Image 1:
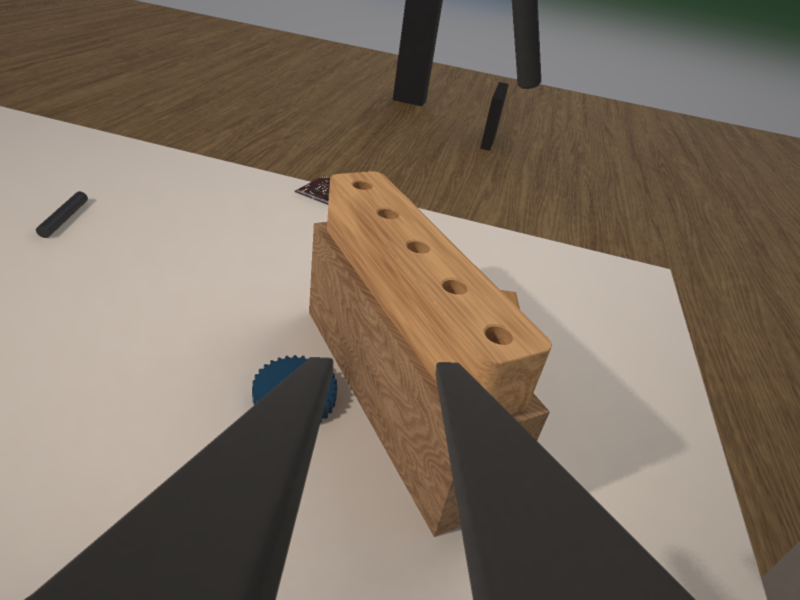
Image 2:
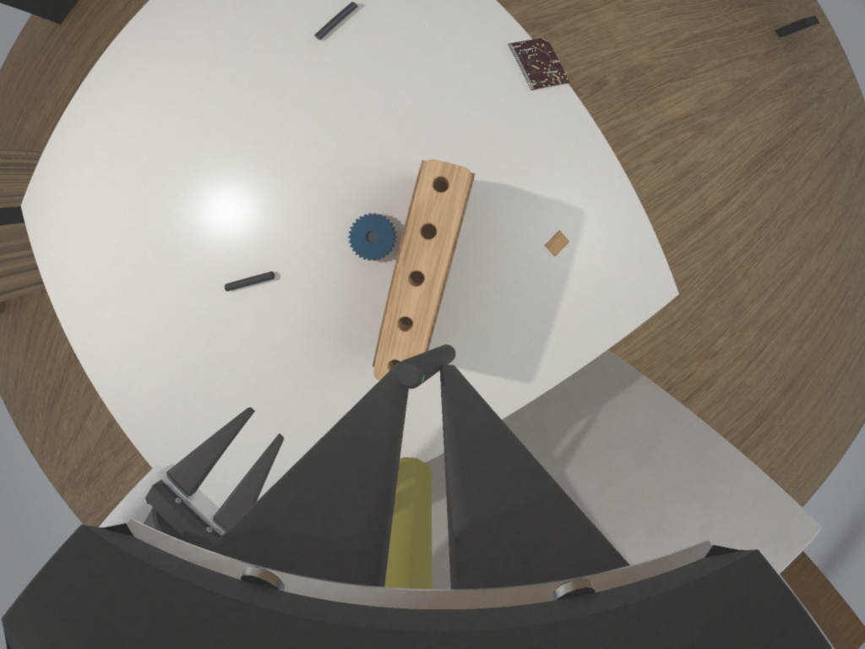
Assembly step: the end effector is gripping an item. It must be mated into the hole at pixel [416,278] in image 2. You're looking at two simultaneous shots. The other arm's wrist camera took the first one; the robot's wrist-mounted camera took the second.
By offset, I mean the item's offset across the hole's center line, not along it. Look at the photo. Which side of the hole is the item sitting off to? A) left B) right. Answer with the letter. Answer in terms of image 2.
B
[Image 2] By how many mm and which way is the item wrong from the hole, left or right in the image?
18.9 mm right
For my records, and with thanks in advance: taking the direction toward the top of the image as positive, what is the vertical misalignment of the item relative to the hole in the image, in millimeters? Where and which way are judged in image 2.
-27.5 mm
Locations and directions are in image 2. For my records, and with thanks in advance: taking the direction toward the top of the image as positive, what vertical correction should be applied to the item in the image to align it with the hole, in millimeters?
+27.5 mm
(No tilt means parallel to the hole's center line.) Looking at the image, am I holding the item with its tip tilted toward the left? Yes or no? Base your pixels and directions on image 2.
No
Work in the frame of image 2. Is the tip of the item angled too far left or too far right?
Too far right
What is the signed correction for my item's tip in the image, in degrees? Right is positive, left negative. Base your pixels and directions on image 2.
-12°
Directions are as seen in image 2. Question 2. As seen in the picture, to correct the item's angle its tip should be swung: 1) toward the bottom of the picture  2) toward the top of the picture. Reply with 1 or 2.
2
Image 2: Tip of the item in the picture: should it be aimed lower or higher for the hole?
higher
